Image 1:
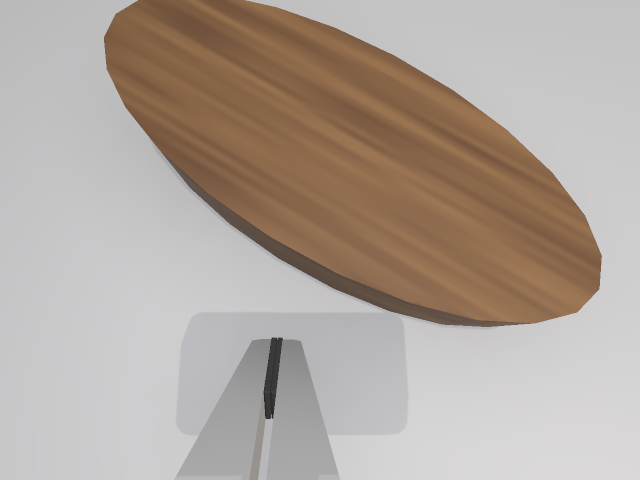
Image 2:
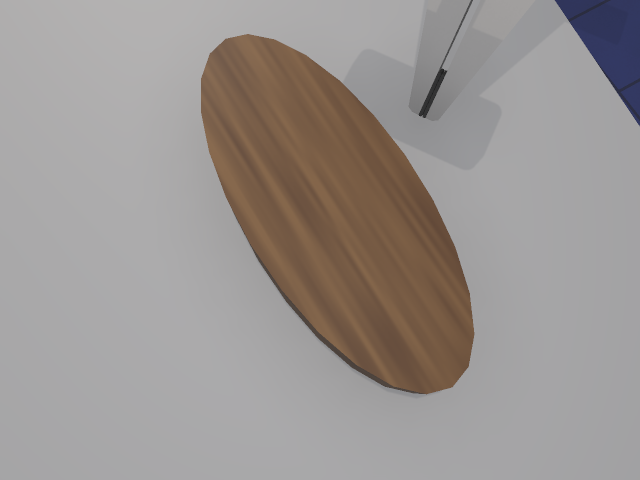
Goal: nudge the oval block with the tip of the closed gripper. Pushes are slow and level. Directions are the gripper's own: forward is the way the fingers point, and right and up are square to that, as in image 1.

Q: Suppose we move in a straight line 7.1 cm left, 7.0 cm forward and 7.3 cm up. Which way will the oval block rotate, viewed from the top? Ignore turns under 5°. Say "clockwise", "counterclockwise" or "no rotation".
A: no rotation

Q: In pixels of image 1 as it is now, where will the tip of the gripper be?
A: (91, 57)
